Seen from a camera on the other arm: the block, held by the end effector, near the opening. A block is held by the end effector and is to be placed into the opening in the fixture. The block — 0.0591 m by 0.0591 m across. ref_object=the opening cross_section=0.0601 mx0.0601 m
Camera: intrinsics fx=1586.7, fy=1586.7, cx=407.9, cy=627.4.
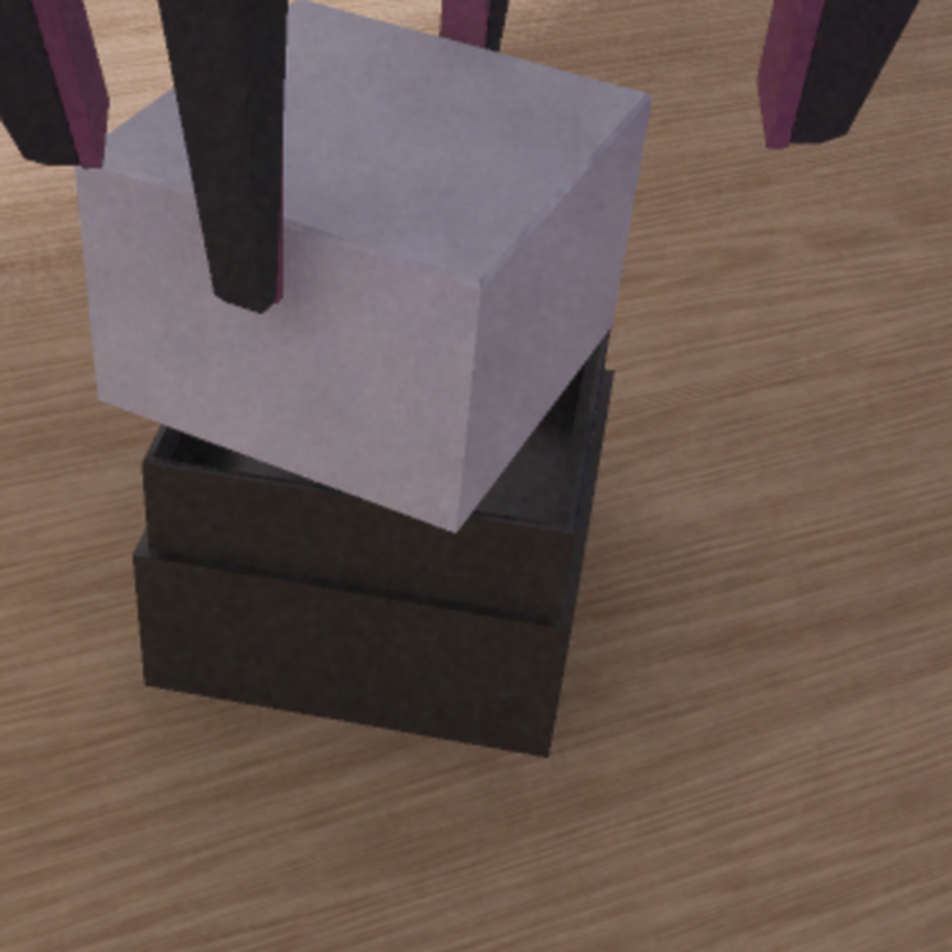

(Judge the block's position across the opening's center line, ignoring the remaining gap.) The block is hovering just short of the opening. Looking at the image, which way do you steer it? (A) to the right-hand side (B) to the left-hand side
A
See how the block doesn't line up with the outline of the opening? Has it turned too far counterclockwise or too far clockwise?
clockwise
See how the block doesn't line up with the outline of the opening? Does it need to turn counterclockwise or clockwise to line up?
counterclockwise
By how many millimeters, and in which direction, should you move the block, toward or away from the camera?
11.6 mm away from the camera
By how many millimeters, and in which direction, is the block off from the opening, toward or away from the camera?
11.6 mm toward the camera
